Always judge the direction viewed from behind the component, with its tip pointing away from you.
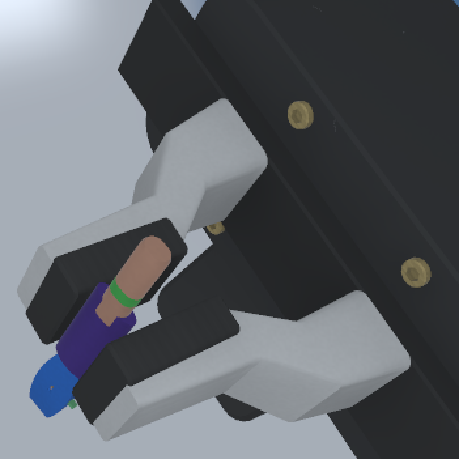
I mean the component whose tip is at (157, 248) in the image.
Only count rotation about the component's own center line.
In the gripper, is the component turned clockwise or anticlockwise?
Clockwise

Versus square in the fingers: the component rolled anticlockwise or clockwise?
Clockwise
